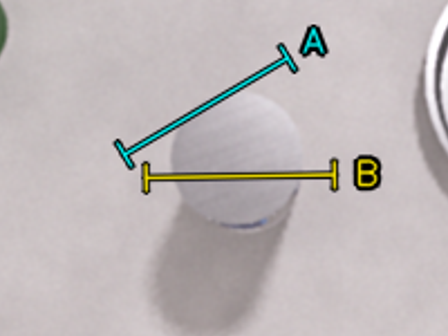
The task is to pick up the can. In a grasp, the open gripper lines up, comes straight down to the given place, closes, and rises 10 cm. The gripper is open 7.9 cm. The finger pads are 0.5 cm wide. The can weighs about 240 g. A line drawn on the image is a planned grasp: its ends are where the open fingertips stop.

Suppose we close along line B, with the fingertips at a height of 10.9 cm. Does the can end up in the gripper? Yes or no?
Yes
